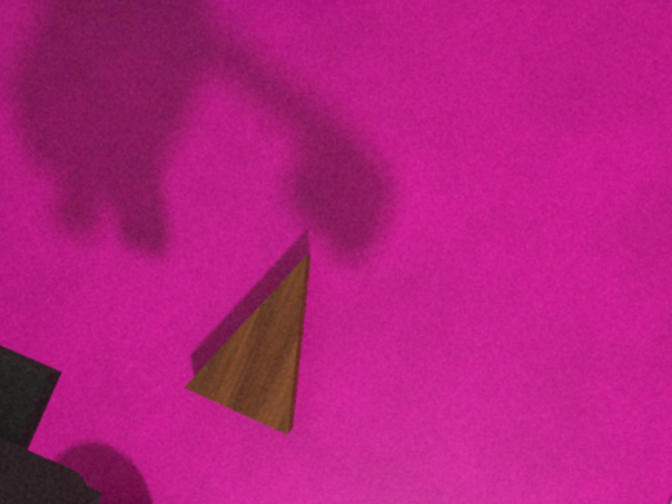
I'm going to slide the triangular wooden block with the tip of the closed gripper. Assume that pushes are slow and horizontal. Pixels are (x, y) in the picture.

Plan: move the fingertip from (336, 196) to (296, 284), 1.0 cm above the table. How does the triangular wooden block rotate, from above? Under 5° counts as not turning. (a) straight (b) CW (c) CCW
a

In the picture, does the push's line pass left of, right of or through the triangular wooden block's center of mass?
Through it

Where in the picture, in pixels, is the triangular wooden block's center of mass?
(263, 357)

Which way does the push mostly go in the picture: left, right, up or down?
down
